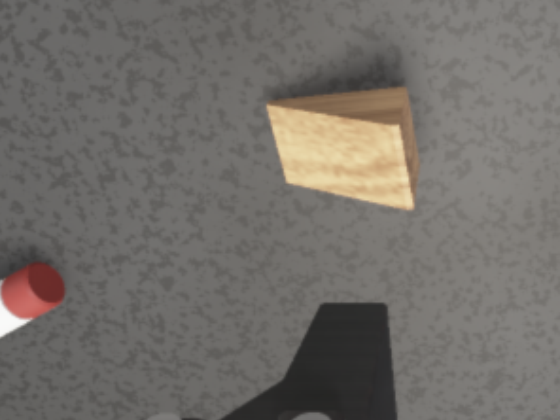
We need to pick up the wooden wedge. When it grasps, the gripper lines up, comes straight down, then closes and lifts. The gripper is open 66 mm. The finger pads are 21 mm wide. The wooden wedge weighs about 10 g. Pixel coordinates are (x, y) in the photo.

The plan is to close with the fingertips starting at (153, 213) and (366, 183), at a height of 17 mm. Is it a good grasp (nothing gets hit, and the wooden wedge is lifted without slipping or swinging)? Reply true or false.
false
